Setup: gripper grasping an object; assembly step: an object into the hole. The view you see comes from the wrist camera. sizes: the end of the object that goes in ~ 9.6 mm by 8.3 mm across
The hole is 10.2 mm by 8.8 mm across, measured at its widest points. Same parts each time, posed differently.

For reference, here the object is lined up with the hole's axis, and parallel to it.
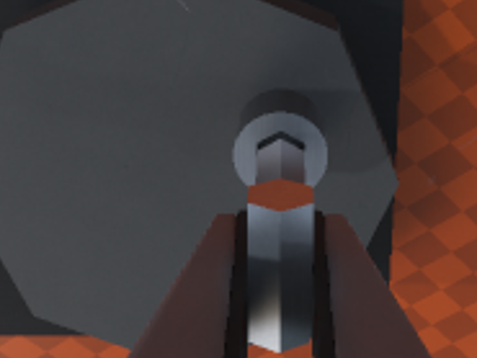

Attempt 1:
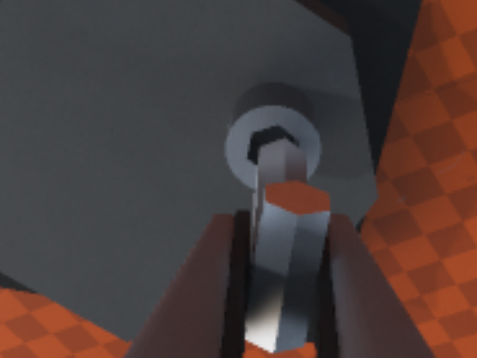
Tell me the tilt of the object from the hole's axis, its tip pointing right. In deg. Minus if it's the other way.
0.2
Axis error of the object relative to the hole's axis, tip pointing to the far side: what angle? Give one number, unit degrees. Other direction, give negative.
-0.1
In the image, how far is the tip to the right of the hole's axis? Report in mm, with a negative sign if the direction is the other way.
1.5
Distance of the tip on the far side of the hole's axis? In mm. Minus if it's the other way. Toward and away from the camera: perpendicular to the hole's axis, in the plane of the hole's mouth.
1.3
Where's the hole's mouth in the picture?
(273, 150)
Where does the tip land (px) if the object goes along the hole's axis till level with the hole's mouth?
(281, 156)

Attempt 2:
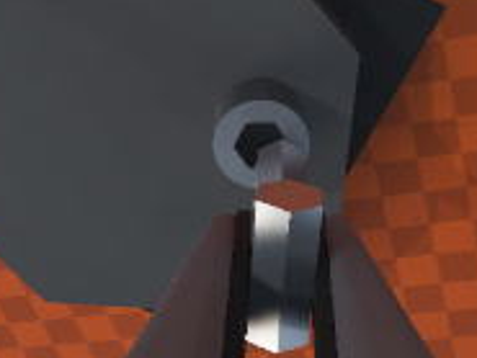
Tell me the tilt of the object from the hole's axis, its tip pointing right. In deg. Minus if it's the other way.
2.1
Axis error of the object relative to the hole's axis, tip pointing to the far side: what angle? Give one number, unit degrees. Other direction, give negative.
0.0
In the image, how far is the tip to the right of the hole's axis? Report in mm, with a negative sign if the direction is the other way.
3.2
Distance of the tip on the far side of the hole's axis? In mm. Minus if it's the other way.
3.4
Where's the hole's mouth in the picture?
(261, 145)
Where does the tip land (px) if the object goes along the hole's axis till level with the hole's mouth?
(280, 161)
